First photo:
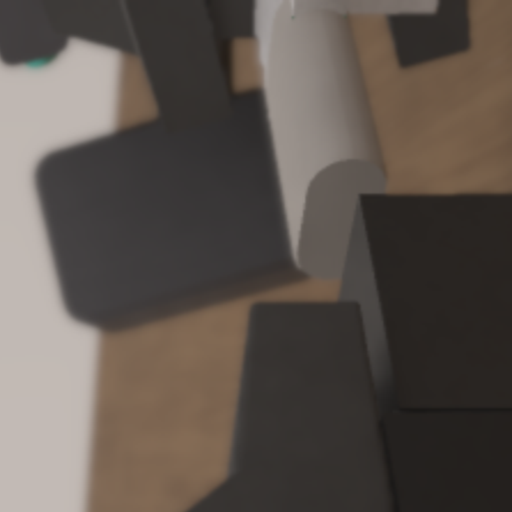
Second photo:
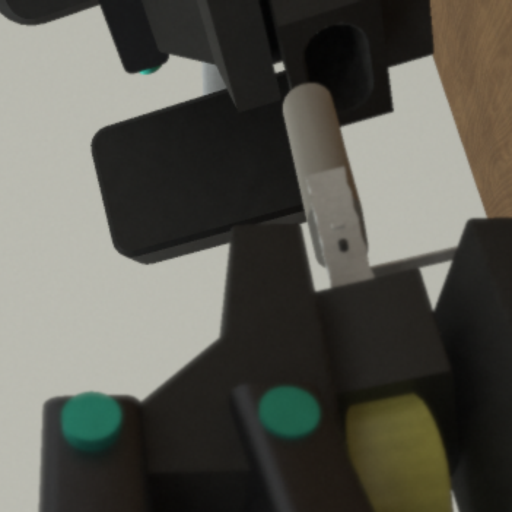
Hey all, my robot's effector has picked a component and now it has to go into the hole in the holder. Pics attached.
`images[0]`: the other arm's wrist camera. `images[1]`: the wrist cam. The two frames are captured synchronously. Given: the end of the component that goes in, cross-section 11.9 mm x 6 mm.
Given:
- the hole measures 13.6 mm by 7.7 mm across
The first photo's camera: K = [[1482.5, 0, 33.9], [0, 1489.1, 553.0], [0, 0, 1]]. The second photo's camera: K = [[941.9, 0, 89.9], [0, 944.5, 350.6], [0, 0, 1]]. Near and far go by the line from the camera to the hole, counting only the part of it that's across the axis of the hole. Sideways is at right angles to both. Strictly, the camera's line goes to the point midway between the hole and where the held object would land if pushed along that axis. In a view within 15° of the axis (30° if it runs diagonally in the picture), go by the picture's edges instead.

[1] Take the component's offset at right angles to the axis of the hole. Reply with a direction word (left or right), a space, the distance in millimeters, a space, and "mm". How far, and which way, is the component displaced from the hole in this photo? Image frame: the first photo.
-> left 4.9 mm
